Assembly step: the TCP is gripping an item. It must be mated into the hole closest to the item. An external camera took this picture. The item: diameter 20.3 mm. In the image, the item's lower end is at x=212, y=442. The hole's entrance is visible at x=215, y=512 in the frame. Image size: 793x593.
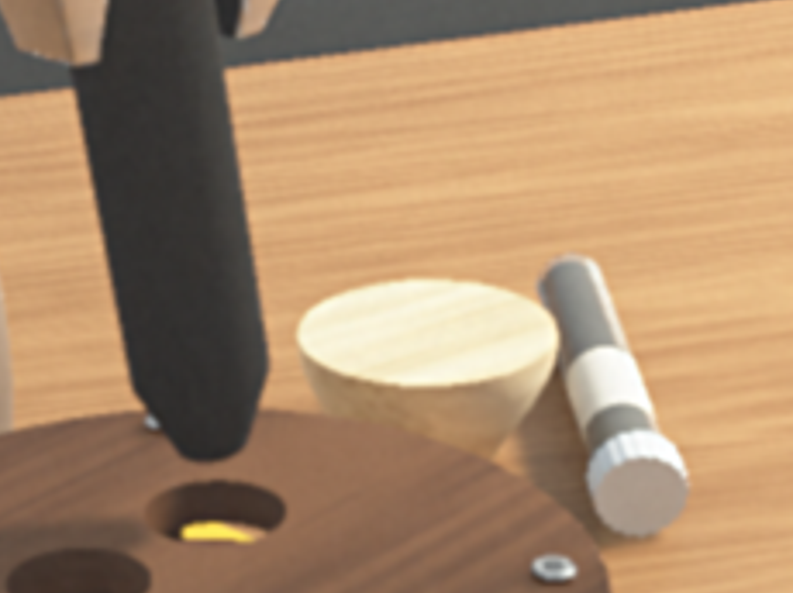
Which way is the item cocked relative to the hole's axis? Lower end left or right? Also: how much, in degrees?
7° right
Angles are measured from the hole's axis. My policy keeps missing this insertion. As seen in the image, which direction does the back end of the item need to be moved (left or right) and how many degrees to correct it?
Right, 7 degrees
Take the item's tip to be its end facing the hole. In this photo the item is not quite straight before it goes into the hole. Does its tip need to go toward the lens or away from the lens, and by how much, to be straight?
Toward the lens, 7°
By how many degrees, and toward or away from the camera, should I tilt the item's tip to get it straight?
7 degrees, toward the camera.
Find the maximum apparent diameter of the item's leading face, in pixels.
74
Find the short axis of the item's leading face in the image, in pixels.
40
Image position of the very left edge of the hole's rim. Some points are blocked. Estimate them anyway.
x=143, y=513
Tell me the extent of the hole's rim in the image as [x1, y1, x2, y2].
[144, 479, 286, 545]
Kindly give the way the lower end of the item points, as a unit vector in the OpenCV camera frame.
[0.23, 0.78, 0.58]
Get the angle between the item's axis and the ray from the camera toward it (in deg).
57
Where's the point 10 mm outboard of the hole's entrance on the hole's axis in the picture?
x=213, y=451
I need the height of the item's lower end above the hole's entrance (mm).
11
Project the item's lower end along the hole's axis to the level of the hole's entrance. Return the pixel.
x=213, y=511
